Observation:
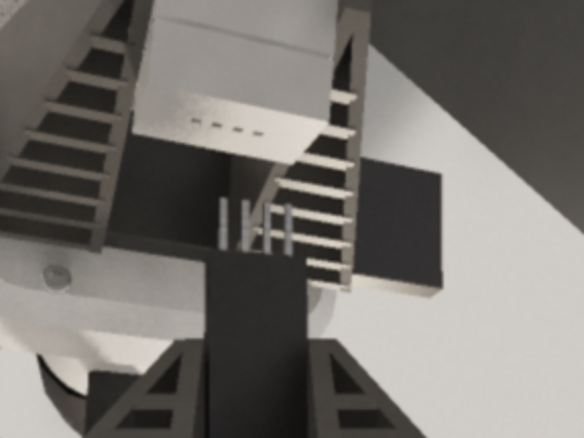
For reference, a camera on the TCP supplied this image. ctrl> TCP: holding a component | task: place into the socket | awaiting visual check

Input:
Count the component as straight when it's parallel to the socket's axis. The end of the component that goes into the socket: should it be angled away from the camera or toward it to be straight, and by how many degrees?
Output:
Toward the camera, 4°
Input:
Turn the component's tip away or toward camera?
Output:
toward
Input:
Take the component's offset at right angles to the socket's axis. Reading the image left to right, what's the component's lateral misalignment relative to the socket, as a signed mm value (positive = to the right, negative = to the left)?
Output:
+4.1 mm
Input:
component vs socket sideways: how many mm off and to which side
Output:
4.1 mm, right
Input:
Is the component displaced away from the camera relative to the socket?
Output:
No
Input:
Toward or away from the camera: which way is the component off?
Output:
Toward the camera
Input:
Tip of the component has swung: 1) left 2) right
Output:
1
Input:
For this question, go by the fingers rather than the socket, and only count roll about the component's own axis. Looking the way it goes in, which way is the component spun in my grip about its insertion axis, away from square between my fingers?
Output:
Clockwise
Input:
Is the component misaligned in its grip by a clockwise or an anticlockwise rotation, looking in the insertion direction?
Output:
Clockwise
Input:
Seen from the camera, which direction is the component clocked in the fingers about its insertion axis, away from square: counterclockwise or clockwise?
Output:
clockwise
